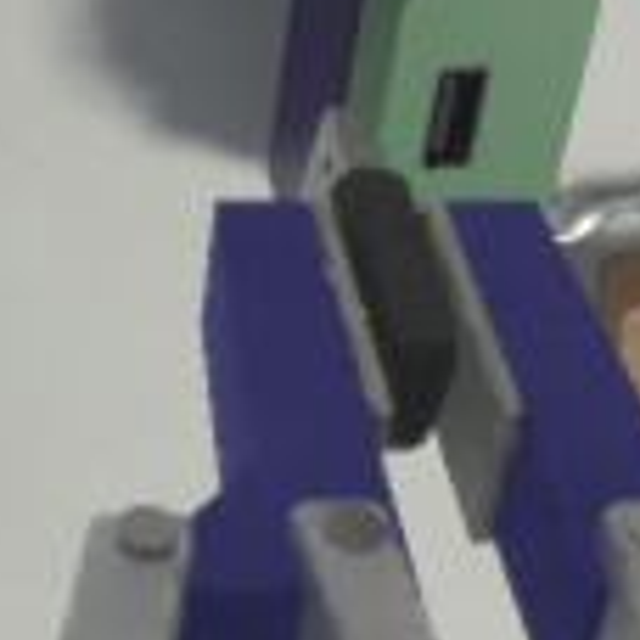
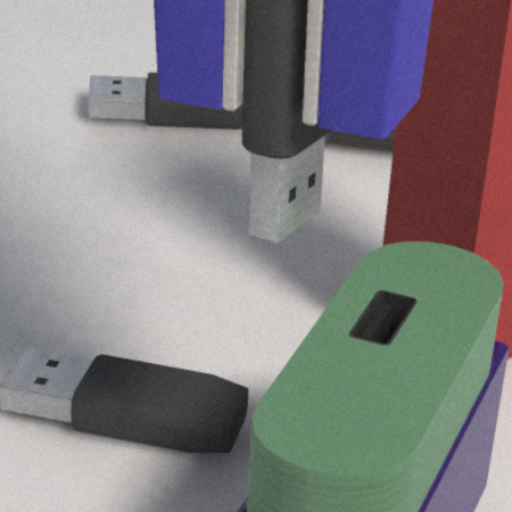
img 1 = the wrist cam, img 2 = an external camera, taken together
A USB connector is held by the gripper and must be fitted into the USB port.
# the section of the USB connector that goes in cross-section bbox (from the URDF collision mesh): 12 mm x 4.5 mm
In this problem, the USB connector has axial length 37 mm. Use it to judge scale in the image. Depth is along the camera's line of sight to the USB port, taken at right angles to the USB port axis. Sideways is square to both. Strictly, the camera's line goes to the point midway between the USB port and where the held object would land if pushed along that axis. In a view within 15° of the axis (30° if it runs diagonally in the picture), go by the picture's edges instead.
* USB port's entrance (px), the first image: [454, 118]
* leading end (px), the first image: [332, 158]
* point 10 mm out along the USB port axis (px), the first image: [480, 176]
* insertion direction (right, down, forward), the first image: [-0.04, -0.61, 0.79]
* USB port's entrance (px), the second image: [383, 317]
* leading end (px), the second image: [285, 223]
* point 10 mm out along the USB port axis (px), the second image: [391, 250]
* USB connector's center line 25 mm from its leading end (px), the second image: [293, 39]
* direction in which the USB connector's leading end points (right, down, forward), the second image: [-0.05, 0.85, 0.52]
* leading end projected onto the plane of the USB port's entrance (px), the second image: [280, 283]
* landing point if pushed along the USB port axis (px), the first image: [313, 106]
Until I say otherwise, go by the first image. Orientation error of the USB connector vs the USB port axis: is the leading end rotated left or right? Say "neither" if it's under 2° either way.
neither
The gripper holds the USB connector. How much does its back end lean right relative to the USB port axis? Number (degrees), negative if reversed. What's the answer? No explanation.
-1
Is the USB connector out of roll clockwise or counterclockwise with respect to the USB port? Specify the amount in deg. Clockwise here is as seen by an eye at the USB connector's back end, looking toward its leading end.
clockwise, 8°
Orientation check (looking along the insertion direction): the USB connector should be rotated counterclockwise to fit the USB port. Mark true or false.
True
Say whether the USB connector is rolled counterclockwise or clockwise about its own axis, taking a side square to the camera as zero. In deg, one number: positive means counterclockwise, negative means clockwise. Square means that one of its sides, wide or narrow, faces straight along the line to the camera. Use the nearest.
-30
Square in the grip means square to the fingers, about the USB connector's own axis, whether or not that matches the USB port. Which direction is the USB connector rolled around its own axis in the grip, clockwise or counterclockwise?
clockwise
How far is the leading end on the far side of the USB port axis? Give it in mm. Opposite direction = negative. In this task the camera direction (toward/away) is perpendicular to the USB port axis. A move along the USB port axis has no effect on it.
-8
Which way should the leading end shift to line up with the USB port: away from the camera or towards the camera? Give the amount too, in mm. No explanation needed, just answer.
away, 8 mm
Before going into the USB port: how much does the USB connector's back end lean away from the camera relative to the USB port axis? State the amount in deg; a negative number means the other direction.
-3
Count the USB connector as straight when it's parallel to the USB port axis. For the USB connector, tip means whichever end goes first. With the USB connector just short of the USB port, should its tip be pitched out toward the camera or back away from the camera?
Out toward the camera
